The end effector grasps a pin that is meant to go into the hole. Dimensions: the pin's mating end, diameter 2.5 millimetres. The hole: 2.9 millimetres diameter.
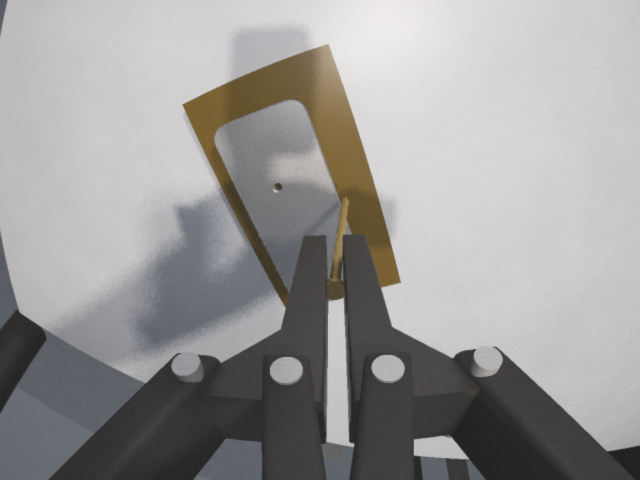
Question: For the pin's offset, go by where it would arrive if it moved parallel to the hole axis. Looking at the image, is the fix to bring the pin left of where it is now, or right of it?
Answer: The fix is to bring it left.
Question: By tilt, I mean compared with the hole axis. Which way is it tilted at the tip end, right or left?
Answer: right
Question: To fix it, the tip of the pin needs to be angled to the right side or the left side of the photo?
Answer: It needs to be angled to the left side.
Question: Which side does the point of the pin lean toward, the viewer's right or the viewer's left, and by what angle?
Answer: The viewer's right, 4°
